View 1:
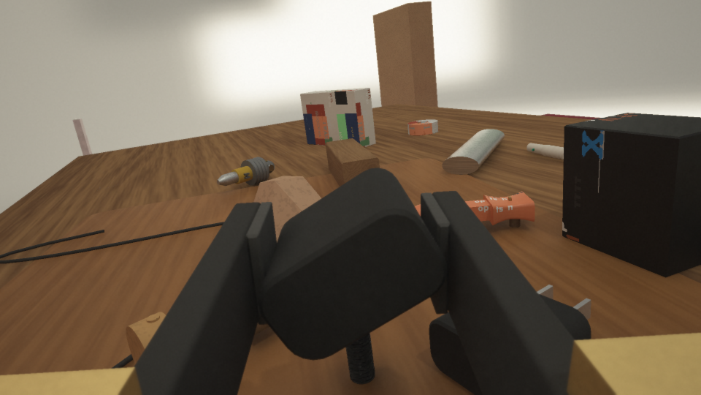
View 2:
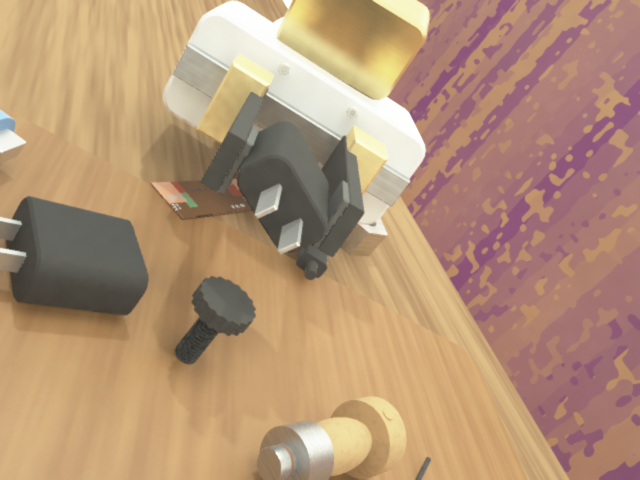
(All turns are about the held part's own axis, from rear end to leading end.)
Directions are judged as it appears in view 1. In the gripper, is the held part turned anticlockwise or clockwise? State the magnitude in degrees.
30° anticlockwise
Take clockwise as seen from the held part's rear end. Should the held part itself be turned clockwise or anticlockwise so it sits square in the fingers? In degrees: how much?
30° clockwise
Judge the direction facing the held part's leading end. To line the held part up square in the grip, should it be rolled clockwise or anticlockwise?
Anticlockwise
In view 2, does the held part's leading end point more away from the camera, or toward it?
Toward
